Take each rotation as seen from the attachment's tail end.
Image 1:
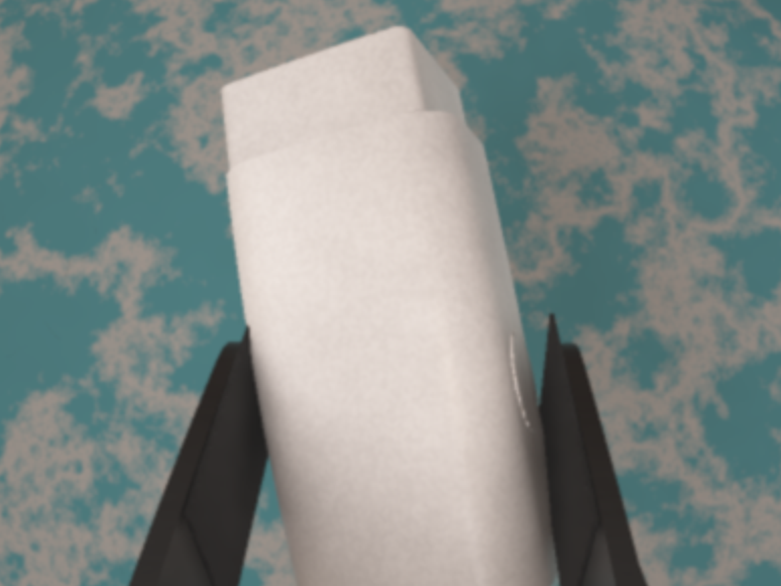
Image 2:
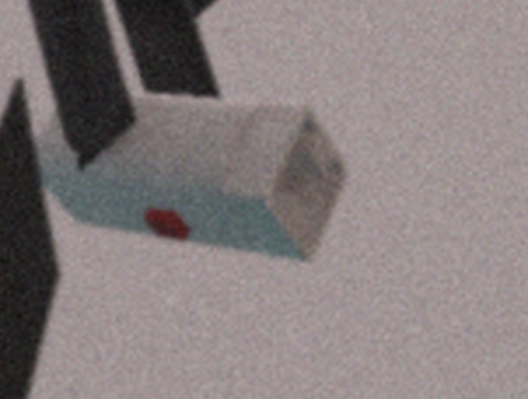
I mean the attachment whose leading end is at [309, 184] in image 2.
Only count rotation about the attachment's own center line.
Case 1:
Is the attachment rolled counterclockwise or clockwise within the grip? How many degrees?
Counterclockwise, 17°
